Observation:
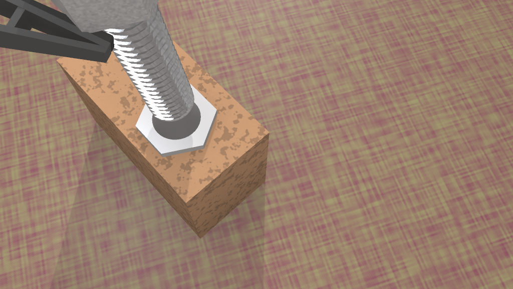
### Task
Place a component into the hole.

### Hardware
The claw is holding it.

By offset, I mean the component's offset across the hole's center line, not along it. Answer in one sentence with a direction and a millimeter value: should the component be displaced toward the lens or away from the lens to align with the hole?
It should be displaced 3.6 mm toward the lens.
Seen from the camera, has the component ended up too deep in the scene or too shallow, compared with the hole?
Too deep
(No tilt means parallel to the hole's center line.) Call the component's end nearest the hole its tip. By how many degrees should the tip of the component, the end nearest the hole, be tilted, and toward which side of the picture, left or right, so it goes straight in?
5° to the left
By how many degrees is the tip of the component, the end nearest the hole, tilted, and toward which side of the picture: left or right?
5° to the right
